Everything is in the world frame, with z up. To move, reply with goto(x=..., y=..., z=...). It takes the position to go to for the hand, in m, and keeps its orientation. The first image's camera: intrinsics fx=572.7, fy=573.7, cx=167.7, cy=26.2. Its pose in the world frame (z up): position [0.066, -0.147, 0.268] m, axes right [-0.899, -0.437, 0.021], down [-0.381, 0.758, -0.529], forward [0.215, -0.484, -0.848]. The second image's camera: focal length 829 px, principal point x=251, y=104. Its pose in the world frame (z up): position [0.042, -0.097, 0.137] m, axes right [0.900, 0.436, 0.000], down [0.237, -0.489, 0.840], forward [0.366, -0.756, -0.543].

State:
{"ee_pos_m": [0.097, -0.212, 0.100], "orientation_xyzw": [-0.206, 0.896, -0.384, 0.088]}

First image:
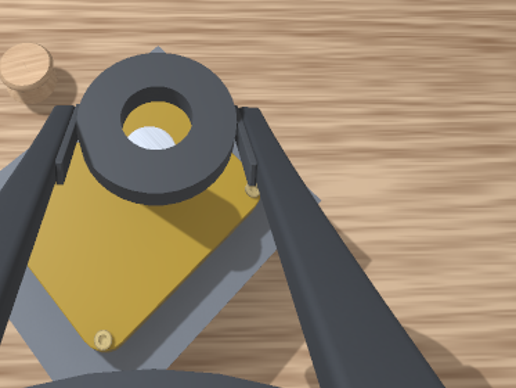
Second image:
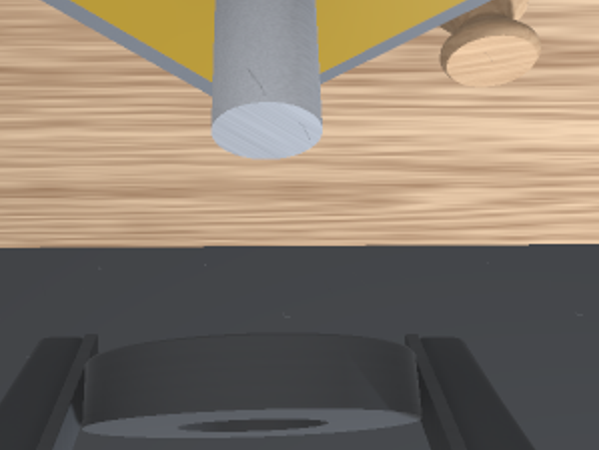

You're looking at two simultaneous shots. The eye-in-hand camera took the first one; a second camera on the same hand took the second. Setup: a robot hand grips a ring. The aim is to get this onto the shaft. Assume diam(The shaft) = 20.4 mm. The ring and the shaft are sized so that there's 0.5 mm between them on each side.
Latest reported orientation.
[-0.206, 0.896, -0.384, 0.088]
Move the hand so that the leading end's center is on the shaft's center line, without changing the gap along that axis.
goto(x=0.104, y=-0.219, z=0.100)
